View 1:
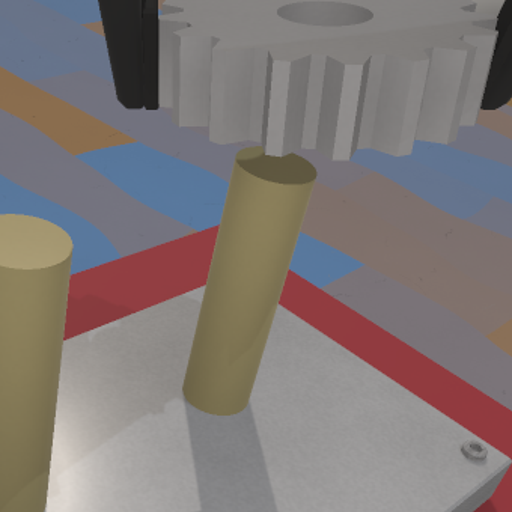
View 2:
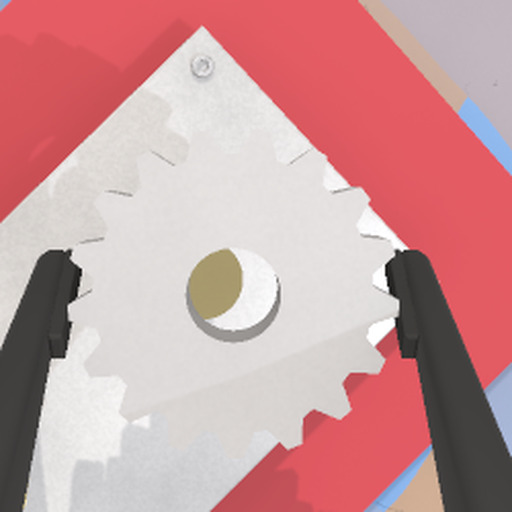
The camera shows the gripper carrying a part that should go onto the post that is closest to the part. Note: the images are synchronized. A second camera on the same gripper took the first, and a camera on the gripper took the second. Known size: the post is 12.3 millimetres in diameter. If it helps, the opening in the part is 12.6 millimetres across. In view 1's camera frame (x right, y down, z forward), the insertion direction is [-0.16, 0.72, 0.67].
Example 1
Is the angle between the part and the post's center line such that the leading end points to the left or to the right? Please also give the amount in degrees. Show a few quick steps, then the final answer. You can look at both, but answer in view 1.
Leading end at [314, 98]
10 mm back along its center line: [323, 20]
If it were straight, that would be at [336, 22]
The difference has a component of 12.5 px to the left
At about 7.61 px/mm, that's 12.5 / 7.61 = 1.6 mm
Its rear end leans asin(1.6 / 10) = 9° that way, so its leading end points to the right
Answer: right, 9°
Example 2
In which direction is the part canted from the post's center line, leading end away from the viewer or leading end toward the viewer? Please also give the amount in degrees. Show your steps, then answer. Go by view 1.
If it were straight, the part would be seen about 72° from end-on
It's seen about 72° from end-on
Its rear end leans 72 - 72 = 0°
Answer: 0°
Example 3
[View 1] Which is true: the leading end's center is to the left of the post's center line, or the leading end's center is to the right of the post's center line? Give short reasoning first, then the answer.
Leading end at [314, 98], post at [276, 164]
Gap along the axis ≈ 10.1 mm
Pushed straight on, it lands at [295, 167]
Its miss has a component of 19.3 px to the right
Scale that way ≈ 6.81 px/mm
Offset = 19.3 / 6.81 = 2.8 mm
Answer: right
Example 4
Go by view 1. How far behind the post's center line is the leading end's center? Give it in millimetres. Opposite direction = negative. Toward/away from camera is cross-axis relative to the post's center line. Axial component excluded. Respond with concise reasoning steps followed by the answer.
Leading end at [314, 98], post at [276, 164]
Gap along the axis ≈ 10.1 mm
Pushed straight on, it lands at [295, 167]
Its miss has a component of 2.5 px away from the viewer
Scale that way ≈ 2.76 px/mm
Offset = 2.5 / 2.76 = 0.9 mm
Answer: +0.9
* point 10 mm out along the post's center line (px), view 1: [294, 96]
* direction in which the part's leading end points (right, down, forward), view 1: [0.00, 0.76, 0.65]
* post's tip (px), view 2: [203, 280]
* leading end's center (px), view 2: [233, 286]
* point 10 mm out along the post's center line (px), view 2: [212, 289]
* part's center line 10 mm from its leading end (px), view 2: [233, 294]
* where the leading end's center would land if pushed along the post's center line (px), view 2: [222, 277]
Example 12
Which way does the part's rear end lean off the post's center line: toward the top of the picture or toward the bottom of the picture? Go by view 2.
up
